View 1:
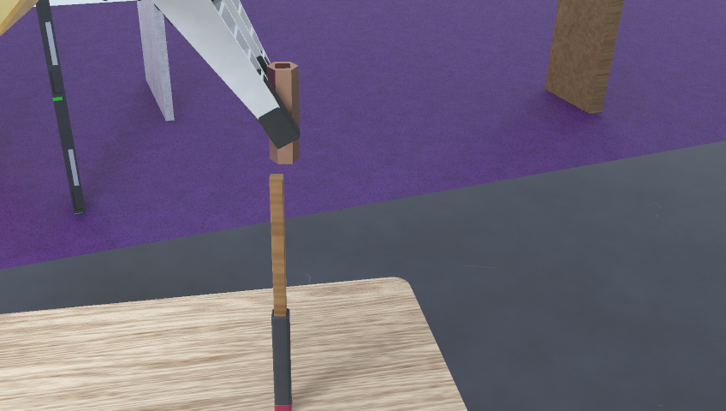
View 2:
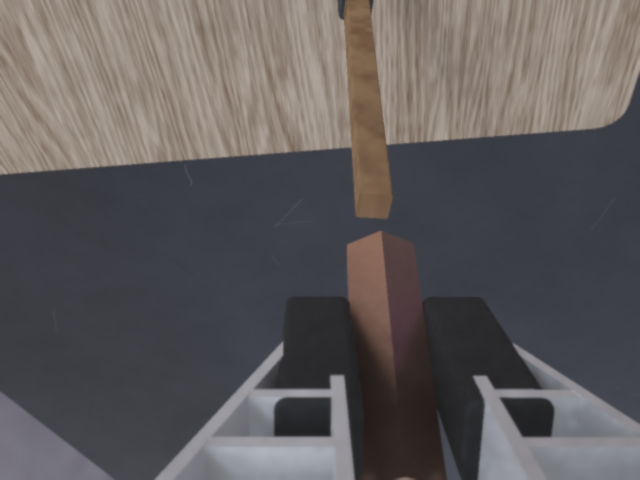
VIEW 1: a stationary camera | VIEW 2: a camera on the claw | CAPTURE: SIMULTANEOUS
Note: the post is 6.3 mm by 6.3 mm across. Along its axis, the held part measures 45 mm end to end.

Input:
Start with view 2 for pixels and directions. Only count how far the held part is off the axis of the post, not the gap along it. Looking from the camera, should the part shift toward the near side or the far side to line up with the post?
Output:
Near side

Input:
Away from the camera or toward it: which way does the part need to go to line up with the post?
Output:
toward

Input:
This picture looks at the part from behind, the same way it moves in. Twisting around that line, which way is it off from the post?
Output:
Counterclockwise.
